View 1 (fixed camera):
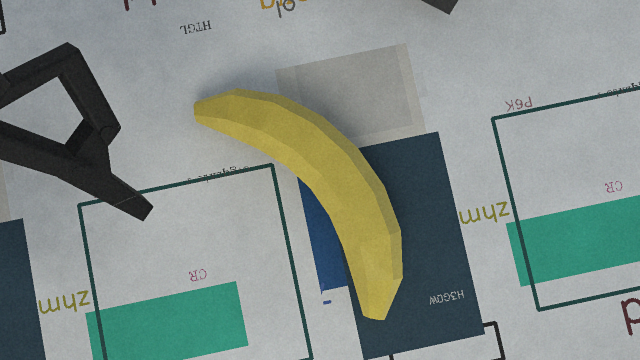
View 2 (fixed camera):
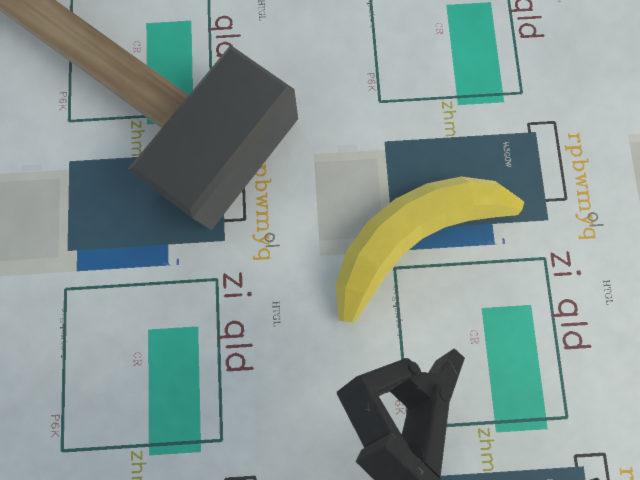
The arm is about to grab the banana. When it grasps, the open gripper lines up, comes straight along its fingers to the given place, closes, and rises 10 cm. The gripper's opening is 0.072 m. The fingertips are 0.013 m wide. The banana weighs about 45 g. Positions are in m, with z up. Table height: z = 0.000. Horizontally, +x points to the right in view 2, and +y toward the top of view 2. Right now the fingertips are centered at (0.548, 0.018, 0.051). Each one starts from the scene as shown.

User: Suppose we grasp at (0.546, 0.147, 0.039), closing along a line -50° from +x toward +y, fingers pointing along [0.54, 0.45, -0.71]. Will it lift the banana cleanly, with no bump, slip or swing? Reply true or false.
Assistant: false

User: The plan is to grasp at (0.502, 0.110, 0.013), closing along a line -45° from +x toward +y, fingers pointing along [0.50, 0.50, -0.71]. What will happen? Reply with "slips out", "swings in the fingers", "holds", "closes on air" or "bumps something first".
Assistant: holds

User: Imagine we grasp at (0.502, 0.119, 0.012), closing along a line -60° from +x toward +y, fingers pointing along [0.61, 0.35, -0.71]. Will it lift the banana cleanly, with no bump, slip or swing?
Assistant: Yes.

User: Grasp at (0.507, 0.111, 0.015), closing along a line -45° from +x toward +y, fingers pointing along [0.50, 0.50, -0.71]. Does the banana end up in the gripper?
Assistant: Yes

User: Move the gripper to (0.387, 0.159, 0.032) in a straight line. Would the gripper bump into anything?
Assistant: Yes.

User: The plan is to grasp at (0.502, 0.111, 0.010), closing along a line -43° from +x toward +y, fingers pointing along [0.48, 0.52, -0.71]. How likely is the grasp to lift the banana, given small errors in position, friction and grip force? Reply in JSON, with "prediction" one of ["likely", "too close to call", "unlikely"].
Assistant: {"prediction": "likely"}

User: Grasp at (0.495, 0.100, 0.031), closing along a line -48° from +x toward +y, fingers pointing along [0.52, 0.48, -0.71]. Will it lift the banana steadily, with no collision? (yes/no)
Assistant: no

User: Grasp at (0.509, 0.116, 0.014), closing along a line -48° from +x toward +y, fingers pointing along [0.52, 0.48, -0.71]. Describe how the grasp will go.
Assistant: It's held firmly, and lifts cleanly.

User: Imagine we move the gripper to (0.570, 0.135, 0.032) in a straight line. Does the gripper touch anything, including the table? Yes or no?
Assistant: No

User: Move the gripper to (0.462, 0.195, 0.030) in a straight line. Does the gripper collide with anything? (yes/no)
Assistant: yes

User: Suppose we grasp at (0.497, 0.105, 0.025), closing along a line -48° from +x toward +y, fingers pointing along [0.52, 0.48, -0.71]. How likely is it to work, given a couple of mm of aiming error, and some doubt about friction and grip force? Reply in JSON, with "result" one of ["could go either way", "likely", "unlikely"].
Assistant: {"result": "could go either way"}

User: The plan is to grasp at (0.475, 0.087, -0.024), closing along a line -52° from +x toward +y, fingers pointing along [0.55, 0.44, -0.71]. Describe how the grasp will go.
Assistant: A finger hits the table on the way in.

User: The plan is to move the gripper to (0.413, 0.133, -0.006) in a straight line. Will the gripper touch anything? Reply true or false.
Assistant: true

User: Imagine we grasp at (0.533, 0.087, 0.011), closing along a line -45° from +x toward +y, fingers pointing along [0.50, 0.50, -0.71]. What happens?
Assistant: A finger hits the banana on the way in.
